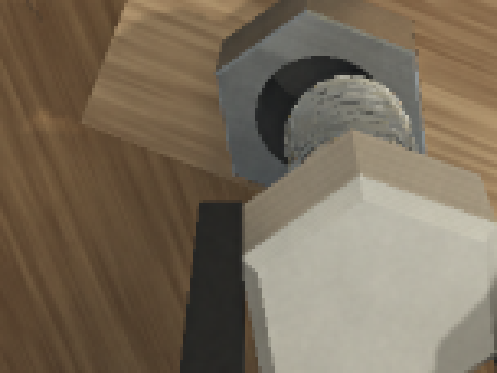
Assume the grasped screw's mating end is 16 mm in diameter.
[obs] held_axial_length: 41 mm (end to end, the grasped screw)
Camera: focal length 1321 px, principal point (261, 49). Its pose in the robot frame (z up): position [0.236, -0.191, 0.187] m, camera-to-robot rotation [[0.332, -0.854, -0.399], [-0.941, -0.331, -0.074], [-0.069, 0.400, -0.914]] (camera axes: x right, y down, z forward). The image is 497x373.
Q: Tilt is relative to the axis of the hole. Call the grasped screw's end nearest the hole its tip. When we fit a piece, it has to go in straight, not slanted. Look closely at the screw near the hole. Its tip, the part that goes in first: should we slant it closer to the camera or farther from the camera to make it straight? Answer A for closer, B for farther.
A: A
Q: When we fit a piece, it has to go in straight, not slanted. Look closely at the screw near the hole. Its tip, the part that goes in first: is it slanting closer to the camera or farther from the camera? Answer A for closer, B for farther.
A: B
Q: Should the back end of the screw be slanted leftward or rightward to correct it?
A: It should be slanted leftward.
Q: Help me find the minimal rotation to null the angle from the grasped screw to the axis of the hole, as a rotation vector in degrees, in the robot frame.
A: [-4, -3, 0]
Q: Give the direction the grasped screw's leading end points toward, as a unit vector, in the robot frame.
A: [-0.06, 0.07, -1.00]
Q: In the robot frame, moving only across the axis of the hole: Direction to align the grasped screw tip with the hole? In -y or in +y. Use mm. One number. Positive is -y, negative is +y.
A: -3.4
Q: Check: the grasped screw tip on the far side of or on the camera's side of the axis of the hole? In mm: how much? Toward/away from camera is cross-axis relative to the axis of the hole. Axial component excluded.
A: 0.7 mm to the far side
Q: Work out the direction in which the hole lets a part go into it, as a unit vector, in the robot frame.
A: [0.00, 0.00, -1.00]
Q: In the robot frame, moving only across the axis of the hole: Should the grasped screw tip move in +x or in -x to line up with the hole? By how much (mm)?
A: 0.5 mm -x
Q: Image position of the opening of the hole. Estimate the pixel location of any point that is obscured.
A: (321, 116)
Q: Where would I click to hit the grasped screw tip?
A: (347, 130)
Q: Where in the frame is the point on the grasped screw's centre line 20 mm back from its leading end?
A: (360, 207)
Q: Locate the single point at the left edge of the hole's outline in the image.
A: (255, 113)
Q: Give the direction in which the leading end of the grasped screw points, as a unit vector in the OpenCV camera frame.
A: [-0.01, -0.37, 0.93]
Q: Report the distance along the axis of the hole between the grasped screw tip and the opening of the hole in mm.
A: 2.4 mm
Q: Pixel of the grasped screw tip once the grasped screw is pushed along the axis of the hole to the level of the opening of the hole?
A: (347, 122)
